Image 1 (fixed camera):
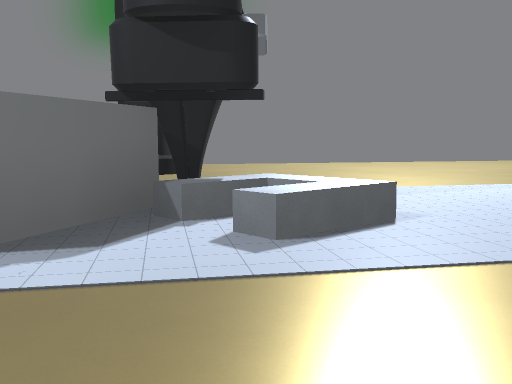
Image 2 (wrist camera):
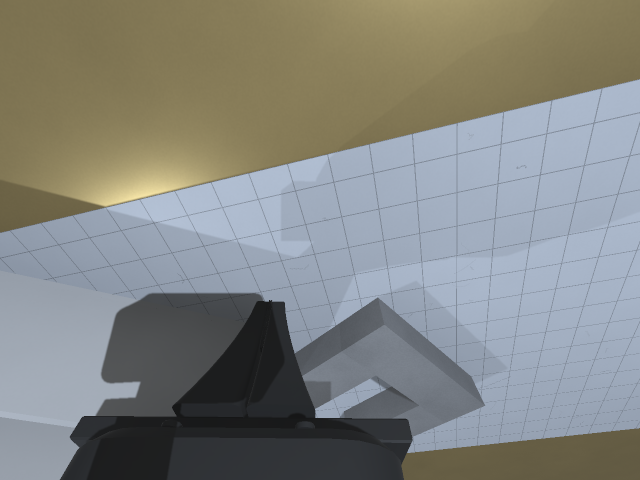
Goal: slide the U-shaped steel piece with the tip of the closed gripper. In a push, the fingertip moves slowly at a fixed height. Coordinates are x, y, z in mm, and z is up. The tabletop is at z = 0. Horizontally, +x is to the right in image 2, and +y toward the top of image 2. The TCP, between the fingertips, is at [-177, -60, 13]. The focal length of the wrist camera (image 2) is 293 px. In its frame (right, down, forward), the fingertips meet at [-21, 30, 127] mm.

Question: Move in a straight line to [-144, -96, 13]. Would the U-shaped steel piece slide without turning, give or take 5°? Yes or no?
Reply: Yes
